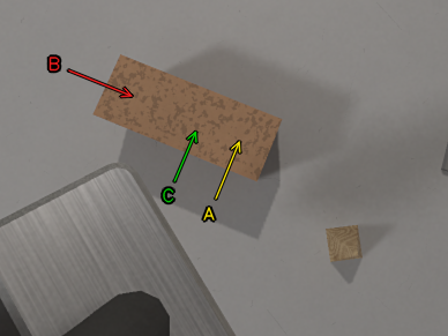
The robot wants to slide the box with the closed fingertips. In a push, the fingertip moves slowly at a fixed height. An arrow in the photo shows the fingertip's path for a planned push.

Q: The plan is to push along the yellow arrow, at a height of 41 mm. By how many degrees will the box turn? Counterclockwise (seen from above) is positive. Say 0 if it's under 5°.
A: 34

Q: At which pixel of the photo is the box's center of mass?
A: (195, 123)

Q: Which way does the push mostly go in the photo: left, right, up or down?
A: up
